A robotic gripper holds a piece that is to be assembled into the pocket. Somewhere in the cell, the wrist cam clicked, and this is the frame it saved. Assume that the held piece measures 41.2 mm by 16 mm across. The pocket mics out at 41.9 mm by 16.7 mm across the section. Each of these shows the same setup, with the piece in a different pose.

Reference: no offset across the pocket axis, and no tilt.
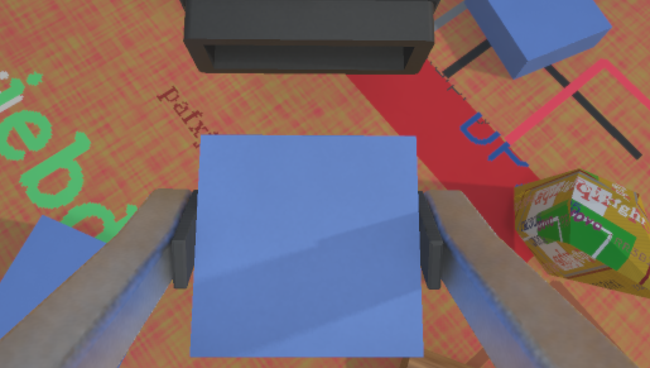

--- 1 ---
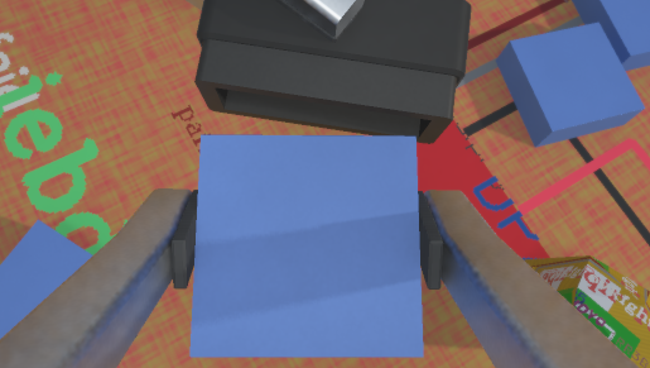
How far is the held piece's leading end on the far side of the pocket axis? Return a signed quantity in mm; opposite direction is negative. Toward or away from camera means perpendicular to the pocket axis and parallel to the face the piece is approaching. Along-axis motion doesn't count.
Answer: 2

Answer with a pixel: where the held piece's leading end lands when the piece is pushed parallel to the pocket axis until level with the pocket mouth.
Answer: (313,115)

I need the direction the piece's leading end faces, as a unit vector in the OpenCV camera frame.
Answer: [0.00, -0.96, 0.27]

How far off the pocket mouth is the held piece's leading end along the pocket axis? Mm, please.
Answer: 6 mm

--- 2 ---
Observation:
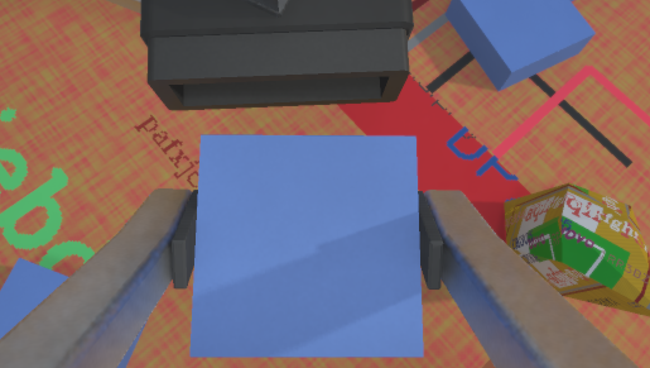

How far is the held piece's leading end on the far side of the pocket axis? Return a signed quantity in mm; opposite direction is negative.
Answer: 4

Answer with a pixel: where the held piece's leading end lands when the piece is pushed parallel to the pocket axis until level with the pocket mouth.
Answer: (306,95)

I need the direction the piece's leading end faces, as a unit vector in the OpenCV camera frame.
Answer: [0.00, -0.96, 0.27]

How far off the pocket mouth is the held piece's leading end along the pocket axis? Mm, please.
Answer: 10 mm

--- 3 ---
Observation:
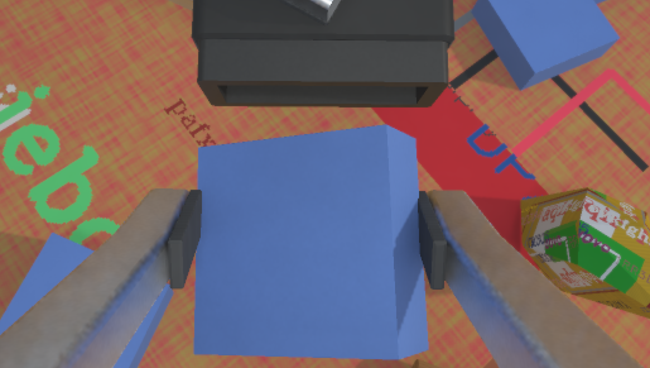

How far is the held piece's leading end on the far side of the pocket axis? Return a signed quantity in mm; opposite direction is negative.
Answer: -2

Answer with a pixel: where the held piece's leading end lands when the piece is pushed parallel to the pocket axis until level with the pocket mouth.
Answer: (306,92)

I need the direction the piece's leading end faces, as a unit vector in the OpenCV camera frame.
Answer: [-0.03, -0.96, 0.27]

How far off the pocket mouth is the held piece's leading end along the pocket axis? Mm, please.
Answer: 10 mm

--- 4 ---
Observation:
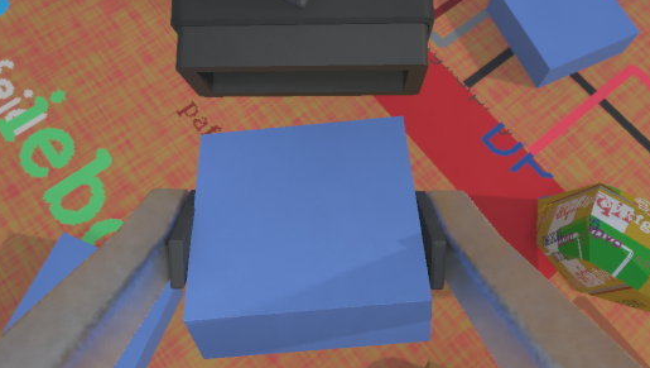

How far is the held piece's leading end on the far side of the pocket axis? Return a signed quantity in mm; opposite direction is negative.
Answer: 6

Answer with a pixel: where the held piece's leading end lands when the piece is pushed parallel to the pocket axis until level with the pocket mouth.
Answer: (306,89)

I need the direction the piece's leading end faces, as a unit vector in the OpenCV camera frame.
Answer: [-0.04, -0.72, 0.69]

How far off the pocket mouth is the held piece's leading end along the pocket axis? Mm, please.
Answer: 13 mm

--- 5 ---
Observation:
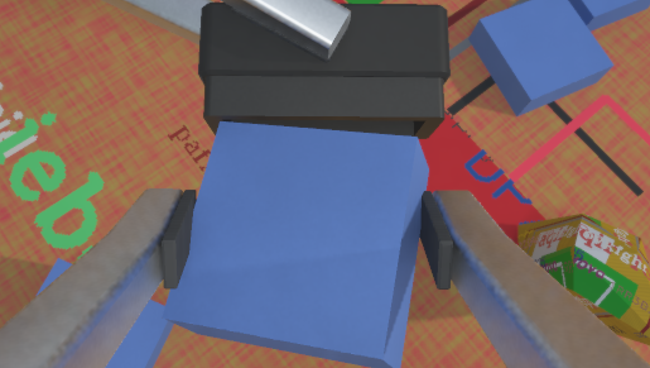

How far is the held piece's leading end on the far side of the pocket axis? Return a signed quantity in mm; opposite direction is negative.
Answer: -7

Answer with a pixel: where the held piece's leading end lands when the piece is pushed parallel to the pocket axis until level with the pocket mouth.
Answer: (324,121)

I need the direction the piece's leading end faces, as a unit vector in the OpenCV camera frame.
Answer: [0.20, -0.87, 0.45]

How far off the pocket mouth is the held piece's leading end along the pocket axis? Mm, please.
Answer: 5 mm

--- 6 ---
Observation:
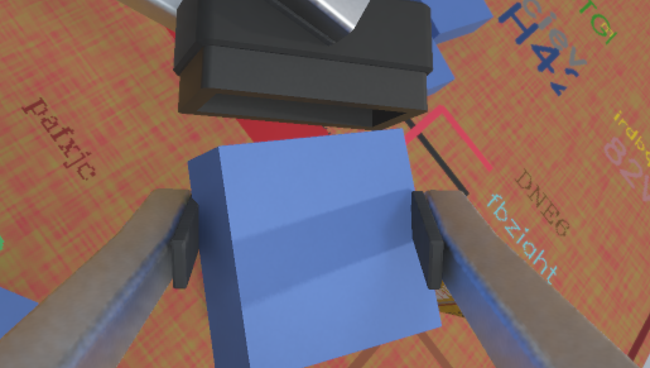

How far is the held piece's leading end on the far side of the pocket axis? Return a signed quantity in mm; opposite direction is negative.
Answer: -7

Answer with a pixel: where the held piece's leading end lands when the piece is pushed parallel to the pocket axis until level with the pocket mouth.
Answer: (298,104)

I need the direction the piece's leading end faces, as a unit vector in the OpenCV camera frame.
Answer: [-0.17, -0.96, 0.20]

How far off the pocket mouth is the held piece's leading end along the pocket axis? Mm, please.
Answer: 8 mm
